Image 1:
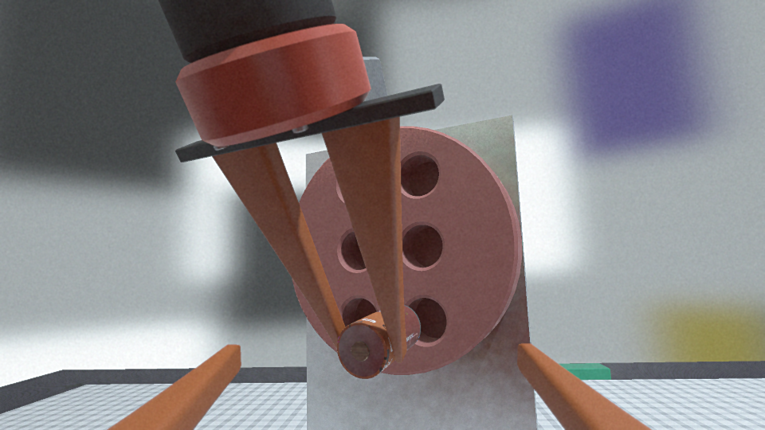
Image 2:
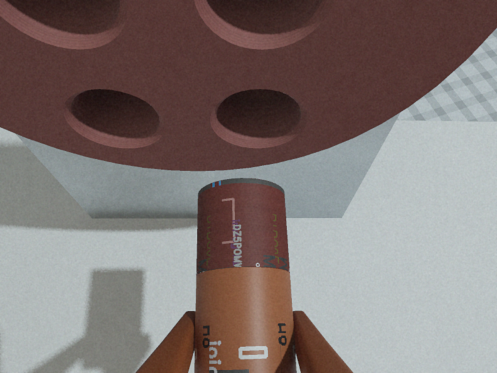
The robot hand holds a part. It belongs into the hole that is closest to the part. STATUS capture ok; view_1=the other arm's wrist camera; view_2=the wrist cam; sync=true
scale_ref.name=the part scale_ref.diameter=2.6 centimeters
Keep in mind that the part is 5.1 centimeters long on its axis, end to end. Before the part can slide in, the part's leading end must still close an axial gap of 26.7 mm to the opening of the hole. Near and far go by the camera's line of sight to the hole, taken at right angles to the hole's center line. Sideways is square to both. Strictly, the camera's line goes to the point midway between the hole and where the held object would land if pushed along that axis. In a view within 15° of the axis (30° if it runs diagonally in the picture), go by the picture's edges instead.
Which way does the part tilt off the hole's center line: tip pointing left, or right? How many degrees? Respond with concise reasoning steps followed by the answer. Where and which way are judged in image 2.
Tip at [241, 194]
30 mm back along its center line: [243, 297]
If it were straight, that would be at [240, 295]
The difference has a component of 2.7 px right
At about 3.72 px/mm, that's 2.7 / 3.72 = 0.7 mm
Its rear end leans asin(0.7 / 30) = 1° that way, so its tip points left
=> left, 1°
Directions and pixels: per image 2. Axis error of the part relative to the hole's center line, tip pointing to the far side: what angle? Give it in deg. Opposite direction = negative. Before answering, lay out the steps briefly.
If it were straight, the part would be seen about 64° from end-on
It's seen about 69° from end-on
Its rear end leans 69 - 64 = 5° to the far side, so its tip points to the near side
=> -5
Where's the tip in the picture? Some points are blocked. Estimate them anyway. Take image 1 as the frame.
[399, 326]
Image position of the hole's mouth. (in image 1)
[424, 320]
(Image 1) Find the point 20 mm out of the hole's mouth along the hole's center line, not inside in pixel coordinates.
[412, 324]
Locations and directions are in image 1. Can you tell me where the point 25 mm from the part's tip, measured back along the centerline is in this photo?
[382, 337]
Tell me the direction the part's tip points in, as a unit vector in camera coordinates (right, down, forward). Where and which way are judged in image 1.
[0.40, 0.02, 0.92]
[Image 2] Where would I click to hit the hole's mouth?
[258, 121]
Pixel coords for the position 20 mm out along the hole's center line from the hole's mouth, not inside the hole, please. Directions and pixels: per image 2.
[259, 174]
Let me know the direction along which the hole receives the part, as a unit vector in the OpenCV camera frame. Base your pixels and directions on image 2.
[0.00, -0.89, 0.46]
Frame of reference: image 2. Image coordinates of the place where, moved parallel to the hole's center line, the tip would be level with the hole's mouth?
[241, 121]
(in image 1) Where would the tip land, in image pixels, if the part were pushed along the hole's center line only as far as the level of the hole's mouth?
[415, 320]
